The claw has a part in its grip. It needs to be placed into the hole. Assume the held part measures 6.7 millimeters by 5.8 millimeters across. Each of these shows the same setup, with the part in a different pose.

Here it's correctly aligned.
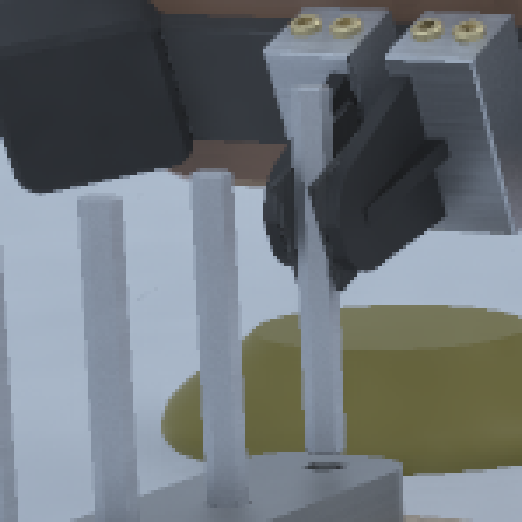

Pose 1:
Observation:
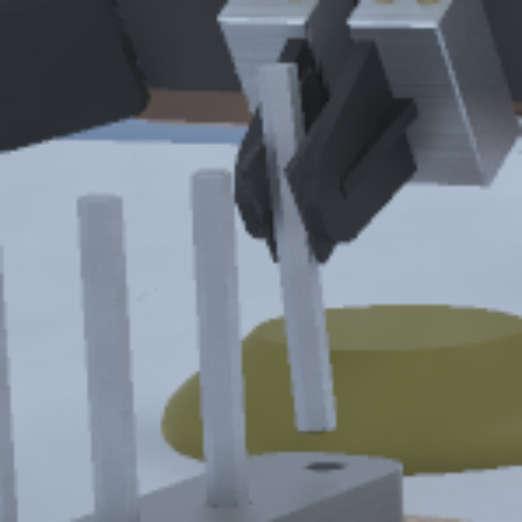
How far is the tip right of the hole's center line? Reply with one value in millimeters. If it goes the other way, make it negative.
-1.3
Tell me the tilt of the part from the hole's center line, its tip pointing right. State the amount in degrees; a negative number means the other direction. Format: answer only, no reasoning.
4
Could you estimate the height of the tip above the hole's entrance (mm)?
5.7 mm

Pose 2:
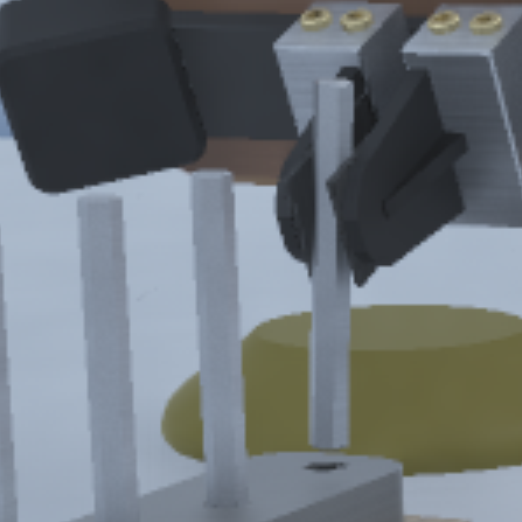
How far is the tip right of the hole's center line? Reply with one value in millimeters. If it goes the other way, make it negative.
0.5
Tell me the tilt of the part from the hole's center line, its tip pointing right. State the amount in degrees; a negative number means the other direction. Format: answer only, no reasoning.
-3
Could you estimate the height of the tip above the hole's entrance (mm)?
4.0 mm

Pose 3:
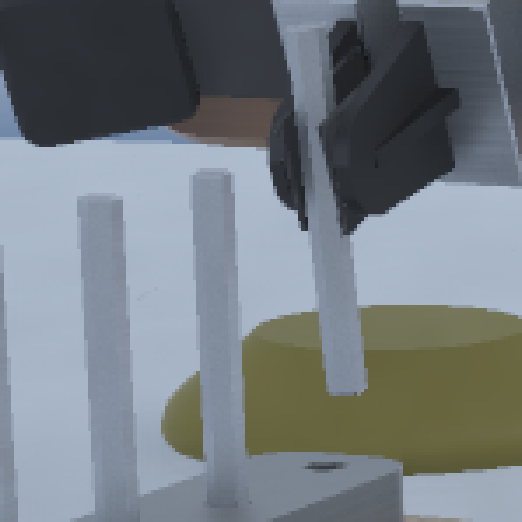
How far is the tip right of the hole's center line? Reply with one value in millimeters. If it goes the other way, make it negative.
4.1
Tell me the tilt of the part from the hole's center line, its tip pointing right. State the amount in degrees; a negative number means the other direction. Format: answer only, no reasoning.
4
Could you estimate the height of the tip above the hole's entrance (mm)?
13.1 mm

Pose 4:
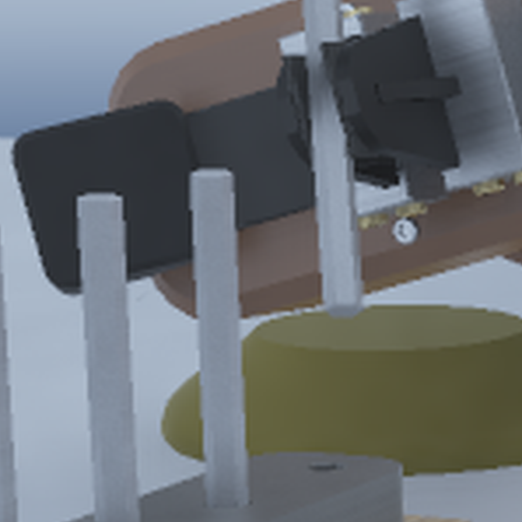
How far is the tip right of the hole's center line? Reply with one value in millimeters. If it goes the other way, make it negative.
4.0
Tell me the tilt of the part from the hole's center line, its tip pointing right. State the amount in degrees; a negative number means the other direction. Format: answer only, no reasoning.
1
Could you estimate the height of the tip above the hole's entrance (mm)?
26.9 mm

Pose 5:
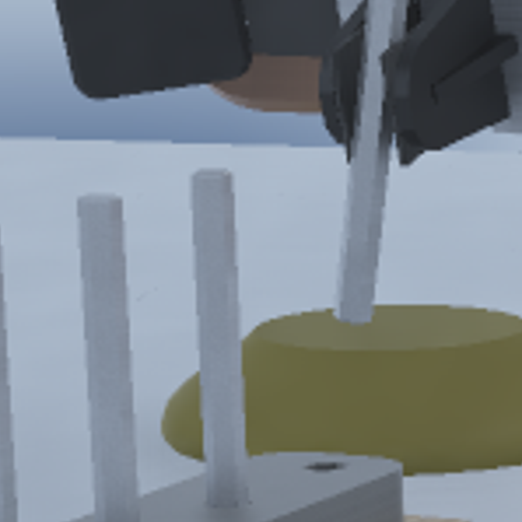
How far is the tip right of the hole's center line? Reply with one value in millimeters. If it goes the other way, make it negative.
5.3
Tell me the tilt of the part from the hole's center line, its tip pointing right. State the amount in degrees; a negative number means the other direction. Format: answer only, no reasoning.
-8
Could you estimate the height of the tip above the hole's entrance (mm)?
23.6 mm

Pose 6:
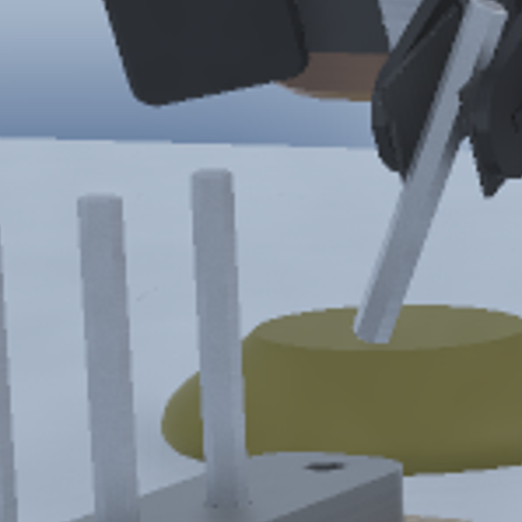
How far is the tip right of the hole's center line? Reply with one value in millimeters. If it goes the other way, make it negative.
8.1
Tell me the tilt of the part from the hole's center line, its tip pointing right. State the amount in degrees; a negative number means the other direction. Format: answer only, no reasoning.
-20
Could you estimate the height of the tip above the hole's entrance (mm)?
21.7 mm

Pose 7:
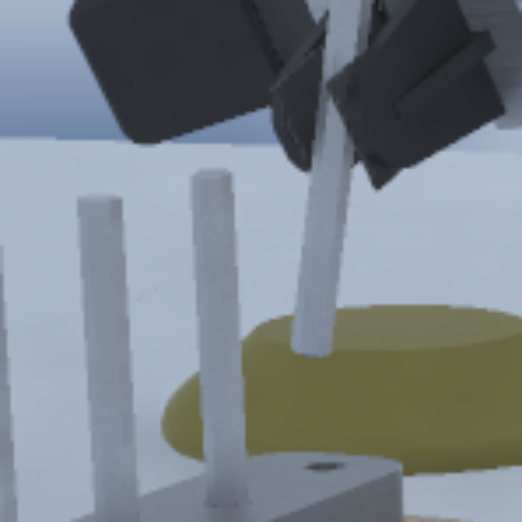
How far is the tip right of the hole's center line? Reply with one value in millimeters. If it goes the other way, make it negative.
-1.9
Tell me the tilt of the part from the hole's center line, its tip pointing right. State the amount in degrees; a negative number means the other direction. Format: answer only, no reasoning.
-9
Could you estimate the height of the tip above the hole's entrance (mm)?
20.3 mm
